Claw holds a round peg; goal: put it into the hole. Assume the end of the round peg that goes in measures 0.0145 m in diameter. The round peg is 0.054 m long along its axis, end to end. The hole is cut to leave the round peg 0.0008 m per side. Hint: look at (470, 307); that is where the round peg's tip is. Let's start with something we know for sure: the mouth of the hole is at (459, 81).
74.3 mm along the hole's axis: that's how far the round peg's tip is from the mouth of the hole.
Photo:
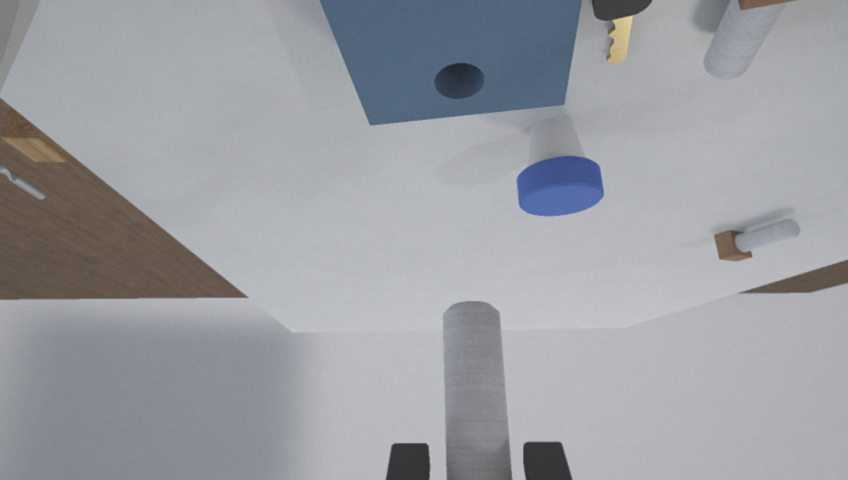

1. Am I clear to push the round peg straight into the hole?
Yes. It's lined up and straight, so push it straight in.
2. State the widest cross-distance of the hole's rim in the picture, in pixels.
50
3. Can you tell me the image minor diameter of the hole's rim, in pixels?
35
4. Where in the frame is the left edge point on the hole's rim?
(434, 83)
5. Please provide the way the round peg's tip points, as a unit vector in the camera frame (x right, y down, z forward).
[-0.01, -0.91, 0.42]
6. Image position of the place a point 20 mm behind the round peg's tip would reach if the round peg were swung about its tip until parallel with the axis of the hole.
(475, 388)
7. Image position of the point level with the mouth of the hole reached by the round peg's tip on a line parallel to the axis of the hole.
(458, 82)
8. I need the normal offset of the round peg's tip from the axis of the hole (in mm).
0
